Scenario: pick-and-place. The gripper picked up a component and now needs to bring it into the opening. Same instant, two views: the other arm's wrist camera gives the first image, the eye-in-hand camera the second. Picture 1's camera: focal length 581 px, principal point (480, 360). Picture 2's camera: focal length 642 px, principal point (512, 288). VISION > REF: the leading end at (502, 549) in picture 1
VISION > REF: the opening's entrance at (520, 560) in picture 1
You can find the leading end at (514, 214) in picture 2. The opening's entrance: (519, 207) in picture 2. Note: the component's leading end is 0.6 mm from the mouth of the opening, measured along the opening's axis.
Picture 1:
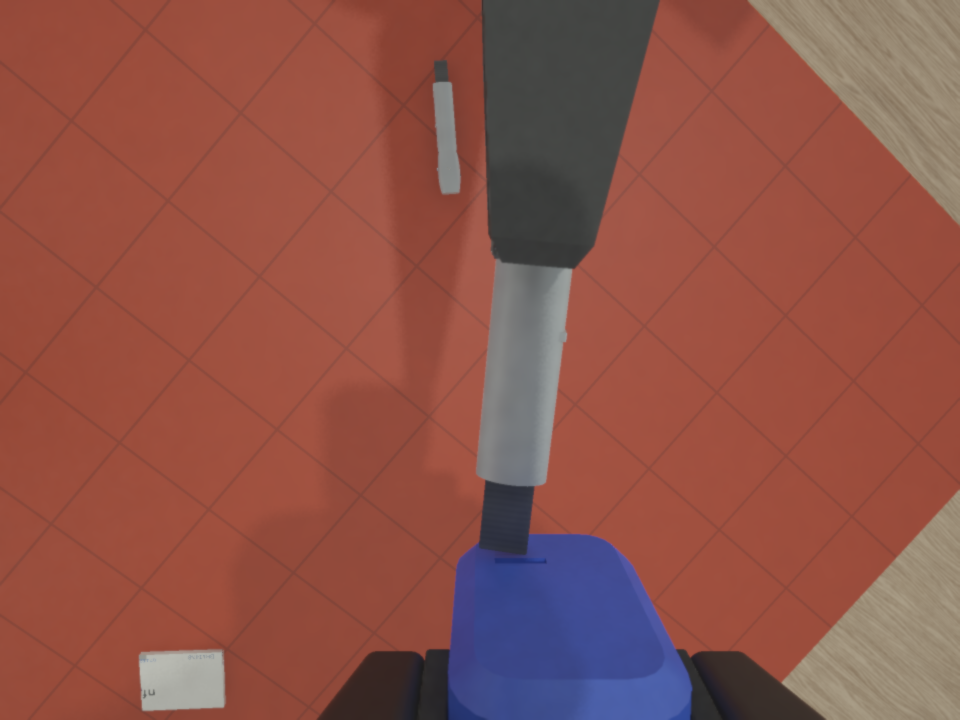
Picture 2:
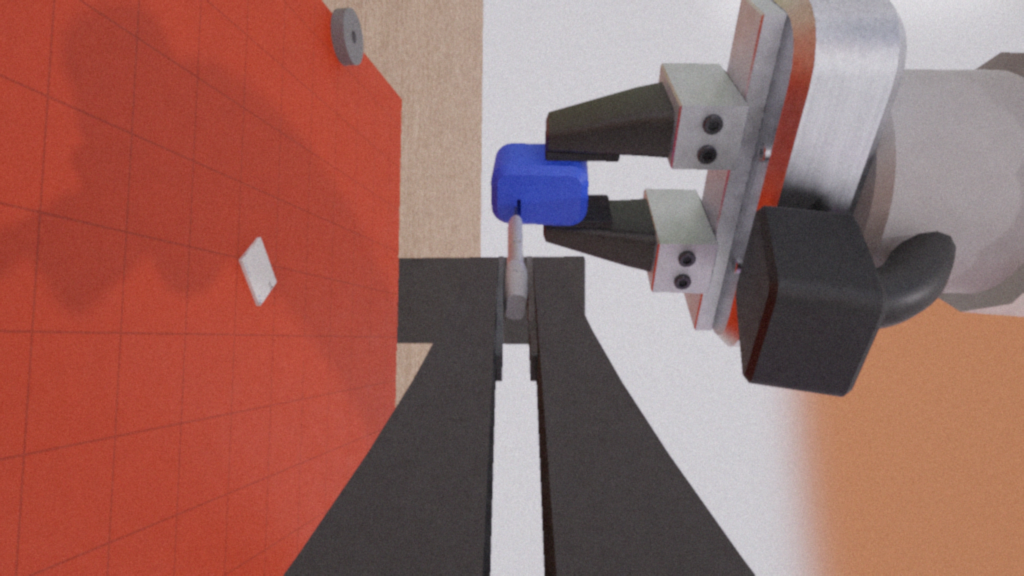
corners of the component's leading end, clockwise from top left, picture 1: (479, 544), (526, 551), (526, 555), (478, 548)
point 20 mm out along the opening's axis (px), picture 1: (522, 364)
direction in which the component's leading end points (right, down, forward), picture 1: [-0.09, 0.97, 0.22]
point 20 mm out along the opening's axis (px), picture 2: (514, 246)
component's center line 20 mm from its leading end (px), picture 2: (515, 247)
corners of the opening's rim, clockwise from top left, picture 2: (517, 199), (521, 199), (520, 215), (517, 215)
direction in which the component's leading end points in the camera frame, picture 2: [0.00, -0.52, 0.85]
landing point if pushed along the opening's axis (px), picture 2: (515, 213)
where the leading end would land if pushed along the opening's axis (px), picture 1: (502, 555)

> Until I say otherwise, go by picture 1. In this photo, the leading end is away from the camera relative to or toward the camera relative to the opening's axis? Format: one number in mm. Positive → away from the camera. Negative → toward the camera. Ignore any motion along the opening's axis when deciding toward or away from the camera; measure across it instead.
+1.0

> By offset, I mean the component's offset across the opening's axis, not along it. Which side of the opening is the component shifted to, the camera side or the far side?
The far side, 1.0 mm.

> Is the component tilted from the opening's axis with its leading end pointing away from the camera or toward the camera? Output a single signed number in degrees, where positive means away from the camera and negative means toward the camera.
+3

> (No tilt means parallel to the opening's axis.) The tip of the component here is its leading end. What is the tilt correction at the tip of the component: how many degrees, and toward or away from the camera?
3° toward the camera

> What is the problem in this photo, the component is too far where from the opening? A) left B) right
A

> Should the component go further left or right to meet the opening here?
right

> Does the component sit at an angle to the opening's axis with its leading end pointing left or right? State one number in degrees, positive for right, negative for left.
-5

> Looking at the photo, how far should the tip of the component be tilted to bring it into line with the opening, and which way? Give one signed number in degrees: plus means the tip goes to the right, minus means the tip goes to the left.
5°

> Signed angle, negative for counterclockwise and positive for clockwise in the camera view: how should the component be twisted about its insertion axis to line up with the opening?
-6°

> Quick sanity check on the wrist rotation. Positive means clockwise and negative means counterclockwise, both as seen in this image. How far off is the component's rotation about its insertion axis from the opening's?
6°

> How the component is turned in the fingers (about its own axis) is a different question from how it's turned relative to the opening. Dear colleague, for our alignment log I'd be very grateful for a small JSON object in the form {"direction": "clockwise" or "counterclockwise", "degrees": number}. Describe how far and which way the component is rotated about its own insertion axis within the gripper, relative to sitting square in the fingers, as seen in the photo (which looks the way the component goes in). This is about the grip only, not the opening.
{"direction": "clockwise", "degrees": 6}

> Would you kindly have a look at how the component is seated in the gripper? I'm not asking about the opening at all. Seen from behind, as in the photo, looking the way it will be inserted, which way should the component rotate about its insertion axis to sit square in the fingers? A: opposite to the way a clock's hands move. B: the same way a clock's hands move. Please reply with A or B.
A
